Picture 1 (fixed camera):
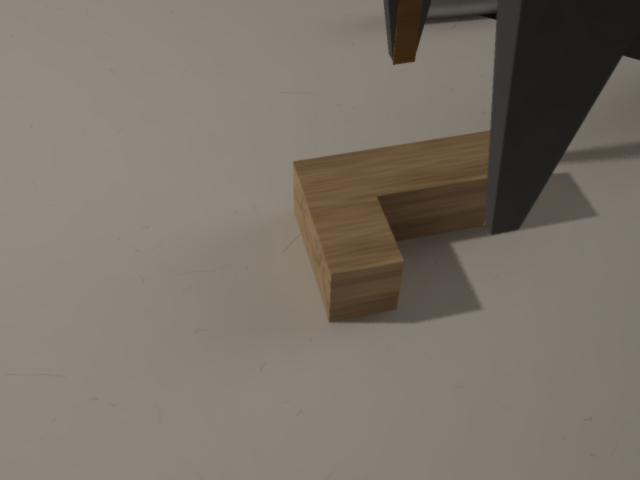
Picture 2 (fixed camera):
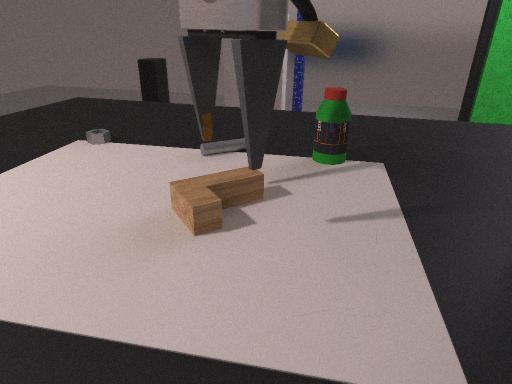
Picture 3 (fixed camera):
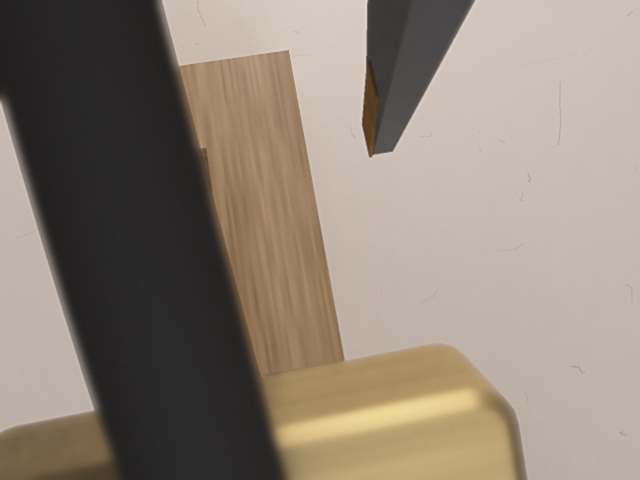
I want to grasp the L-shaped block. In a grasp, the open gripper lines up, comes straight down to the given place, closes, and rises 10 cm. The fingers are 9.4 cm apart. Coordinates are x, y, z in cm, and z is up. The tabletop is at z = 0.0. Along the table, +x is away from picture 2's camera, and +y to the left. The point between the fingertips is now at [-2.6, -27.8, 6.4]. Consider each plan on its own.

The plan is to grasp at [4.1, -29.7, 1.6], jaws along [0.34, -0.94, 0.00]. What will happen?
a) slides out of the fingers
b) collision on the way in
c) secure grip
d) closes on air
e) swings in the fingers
d

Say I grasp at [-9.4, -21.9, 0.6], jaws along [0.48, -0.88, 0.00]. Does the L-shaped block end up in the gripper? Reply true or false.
false

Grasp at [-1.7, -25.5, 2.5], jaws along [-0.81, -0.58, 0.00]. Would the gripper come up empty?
No

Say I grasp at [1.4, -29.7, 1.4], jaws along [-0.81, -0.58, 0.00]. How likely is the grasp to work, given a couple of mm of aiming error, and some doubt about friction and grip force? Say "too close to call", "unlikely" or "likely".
likely

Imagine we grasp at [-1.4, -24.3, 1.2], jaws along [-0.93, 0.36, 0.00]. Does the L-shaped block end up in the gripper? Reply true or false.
false

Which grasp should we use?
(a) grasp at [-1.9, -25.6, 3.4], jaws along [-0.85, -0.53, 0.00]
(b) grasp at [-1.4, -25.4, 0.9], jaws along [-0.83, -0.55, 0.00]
(b)

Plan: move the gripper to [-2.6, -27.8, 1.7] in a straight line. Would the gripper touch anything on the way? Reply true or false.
false

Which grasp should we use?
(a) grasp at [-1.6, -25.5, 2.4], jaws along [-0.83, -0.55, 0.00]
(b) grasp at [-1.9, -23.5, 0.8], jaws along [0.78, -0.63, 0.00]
(a)

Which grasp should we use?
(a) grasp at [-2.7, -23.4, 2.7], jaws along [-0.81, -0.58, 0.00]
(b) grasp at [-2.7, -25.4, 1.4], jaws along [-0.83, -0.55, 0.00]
(b)

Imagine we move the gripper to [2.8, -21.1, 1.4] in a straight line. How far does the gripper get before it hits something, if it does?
About 6.6 cm

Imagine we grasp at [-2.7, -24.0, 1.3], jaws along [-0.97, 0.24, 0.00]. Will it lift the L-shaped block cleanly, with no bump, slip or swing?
No.

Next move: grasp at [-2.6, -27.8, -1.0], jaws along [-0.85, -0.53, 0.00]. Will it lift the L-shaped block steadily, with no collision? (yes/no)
no
